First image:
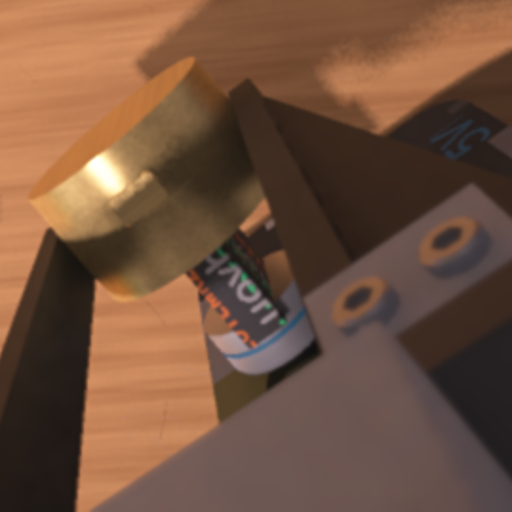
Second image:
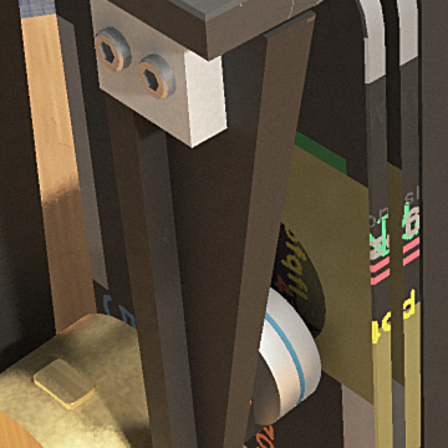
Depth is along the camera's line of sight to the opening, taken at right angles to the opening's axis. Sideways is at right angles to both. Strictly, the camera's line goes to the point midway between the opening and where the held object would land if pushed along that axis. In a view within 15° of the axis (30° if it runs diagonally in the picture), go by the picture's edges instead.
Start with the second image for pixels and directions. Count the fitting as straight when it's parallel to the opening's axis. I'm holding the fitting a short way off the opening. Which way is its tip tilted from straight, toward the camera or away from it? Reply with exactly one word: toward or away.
toward

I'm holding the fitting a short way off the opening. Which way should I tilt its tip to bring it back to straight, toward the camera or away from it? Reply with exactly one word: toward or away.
away

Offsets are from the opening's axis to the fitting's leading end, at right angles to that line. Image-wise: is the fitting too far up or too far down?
Too far down

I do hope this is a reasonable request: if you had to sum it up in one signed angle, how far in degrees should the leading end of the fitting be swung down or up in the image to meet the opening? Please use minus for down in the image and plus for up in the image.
-3°

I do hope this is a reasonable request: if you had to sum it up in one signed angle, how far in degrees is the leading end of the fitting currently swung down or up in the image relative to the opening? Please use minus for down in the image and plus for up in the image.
+3°

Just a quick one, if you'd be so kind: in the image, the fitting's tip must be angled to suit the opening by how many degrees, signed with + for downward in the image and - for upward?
+3°
